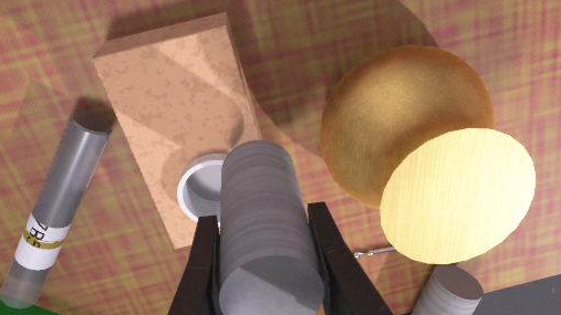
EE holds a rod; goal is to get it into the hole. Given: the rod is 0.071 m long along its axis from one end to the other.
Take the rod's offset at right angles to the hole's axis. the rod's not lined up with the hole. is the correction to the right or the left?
to the left
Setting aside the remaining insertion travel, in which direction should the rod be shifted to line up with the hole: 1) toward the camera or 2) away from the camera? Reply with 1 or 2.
2
